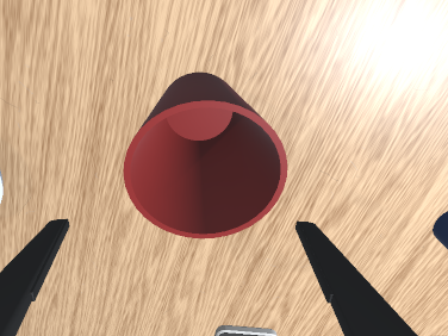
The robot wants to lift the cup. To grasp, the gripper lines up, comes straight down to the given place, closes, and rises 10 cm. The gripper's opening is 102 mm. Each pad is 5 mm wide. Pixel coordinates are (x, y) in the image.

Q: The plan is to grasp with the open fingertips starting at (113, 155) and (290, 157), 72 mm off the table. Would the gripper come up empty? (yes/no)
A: no
